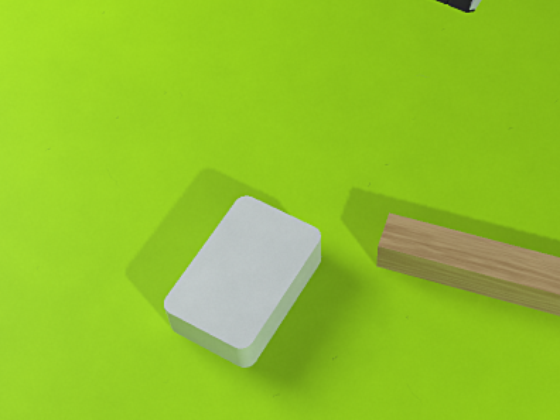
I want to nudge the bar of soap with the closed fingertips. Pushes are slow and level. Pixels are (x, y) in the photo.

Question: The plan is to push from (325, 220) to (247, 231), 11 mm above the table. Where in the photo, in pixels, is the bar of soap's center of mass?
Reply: (245, 279)

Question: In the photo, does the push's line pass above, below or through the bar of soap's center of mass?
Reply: Above it

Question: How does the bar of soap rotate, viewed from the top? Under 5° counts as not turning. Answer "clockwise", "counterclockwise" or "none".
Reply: counterclockwise
